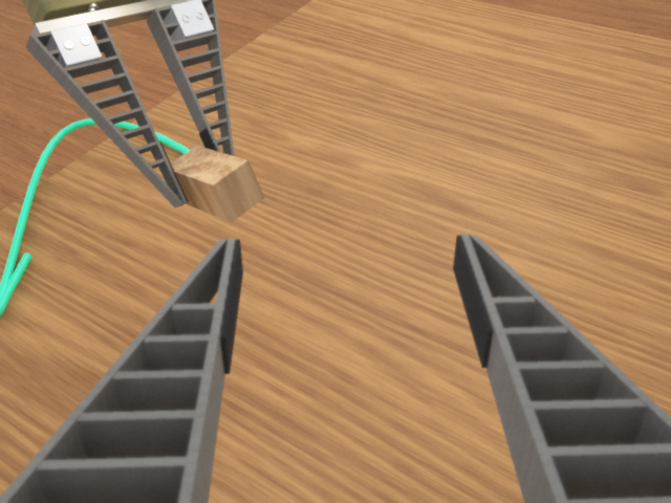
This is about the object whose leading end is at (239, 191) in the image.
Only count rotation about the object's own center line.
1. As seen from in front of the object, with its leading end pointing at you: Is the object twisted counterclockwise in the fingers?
Yes
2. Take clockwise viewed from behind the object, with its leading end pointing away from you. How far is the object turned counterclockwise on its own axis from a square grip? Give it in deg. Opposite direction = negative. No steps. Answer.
-14
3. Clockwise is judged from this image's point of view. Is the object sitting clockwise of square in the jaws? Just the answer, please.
No
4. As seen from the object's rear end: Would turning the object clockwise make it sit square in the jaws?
No
